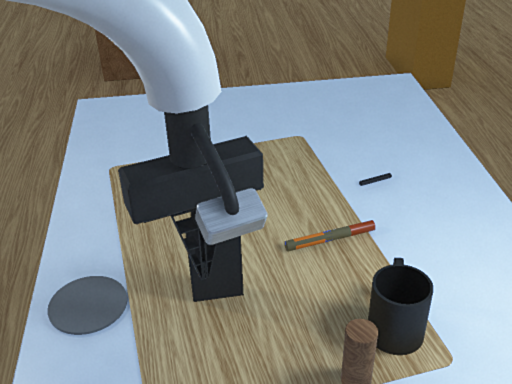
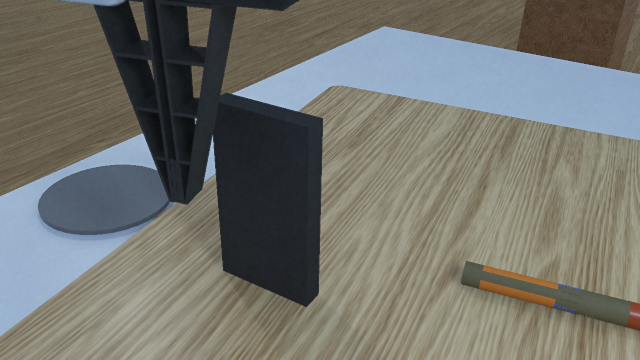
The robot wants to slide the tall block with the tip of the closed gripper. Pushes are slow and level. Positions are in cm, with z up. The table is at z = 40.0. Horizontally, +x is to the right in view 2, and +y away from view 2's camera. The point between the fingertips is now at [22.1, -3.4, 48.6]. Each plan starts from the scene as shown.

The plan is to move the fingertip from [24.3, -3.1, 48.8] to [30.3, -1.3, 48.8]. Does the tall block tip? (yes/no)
yes

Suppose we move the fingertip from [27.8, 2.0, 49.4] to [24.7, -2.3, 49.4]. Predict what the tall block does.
It starts to tip over.
